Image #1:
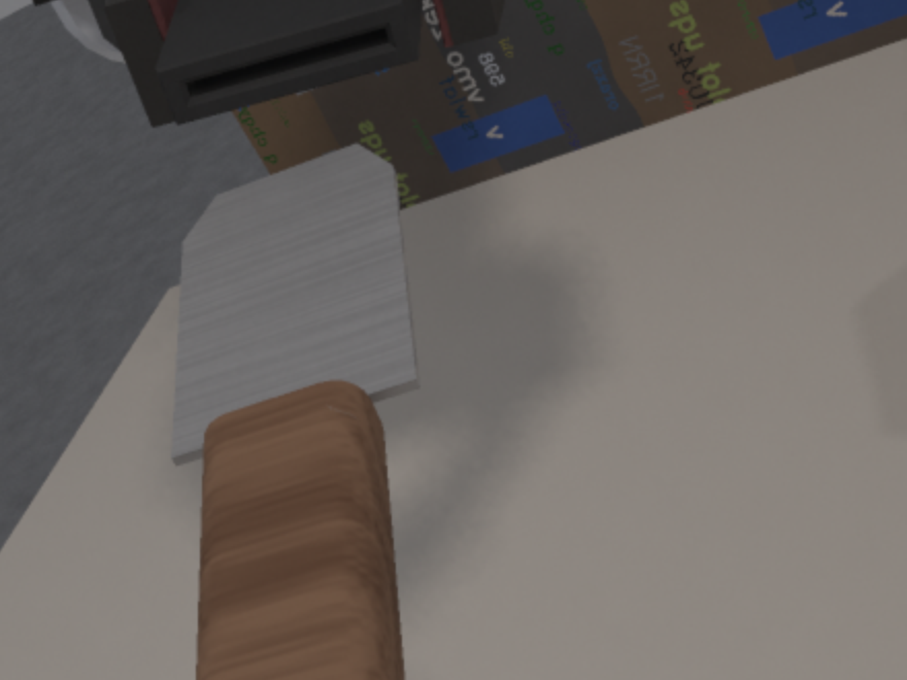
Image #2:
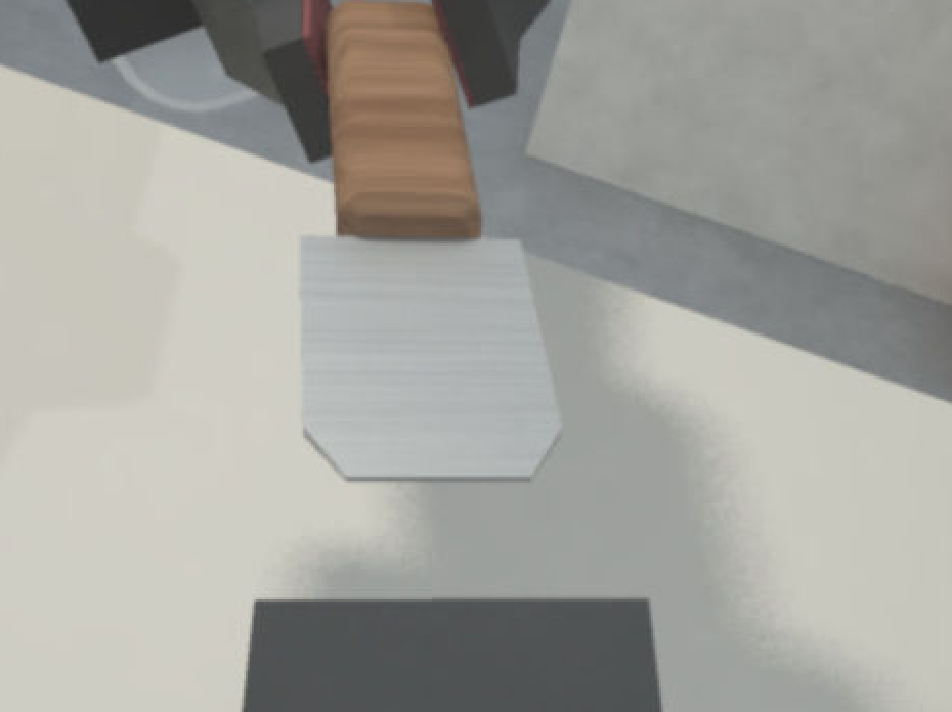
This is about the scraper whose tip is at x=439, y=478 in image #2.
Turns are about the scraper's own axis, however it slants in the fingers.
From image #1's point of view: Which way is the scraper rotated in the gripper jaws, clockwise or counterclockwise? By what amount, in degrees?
counterclockwise, 22 deg

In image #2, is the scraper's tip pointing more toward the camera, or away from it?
toward
